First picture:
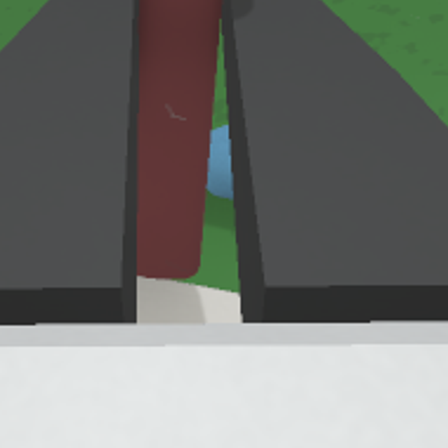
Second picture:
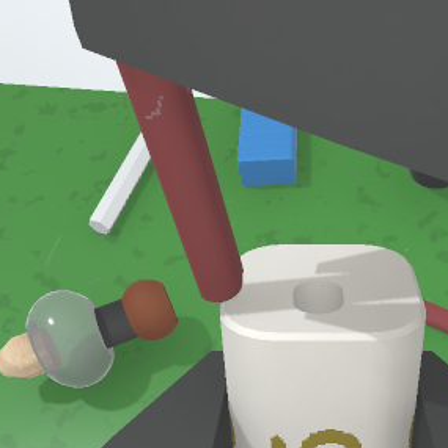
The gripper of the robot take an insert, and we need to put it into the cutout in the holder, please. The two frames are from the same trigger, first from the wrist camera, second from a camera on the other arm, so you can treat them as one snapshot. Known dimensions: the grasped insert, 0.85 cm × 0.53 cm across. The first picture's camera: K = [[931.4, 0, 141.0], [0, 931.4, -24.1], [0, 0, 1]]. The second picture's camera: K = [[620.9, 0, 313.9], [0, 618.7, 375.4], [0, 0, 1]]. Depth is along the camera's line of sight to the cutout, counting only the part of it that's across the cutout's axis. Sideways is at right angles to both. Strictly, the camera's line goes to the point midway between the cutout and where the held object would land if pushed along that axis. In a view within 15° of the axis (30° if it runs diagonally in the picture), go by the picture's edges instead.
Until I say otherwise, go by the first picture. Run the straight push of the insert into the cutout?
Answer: Not yet. Swing the insert's tail end 13° right and 5° closer to the camera, pivoting on its tip. Shift the insert 5.0 mm right and 10.9 mm closer to the camera. Then slide it straight in.
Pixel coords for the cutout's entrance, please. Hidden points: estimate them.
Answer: (168, 372)
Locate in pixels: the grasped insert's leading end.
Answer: (164, 265)
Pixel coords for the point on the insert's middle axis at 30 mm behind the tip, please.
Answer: (177, 49)
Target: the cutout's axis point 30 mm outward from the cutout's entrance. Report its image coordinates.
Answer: (247, 195)
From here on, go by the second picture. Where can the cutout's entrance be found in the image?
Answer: (318, 296)
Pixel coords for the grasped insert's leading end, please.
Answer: (223, 283)
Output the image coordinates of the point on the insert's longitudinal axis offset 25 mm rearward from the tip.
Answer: (156, 79)
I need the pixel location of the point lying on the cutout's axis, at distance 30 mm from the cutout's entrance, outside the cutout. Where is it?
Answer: (319, 34)
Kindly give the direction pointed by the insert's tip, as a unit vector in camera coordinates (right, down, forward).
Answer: [0.15, 0.69, 0.71]
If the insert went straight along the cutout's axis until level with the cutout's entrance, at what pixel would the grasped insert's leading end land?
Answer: (224, 301)
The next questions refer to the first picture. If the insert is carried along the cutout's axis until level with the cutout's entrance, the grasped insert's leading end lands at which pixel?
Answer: (159, 278)
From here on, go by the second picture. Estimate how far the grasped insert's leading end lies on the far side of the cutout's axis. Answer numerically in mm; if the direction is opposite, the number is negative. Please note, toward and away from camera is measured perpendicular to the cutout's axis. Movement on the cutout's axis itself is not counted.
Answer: -0.6
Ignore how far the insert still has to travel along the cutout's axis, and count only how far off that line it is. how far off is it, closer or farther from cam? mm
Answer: closer, 0.6 mm
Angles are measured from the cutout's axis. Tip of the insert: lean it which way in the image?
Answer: Left
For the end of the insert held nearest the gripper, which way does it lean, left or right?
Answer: left
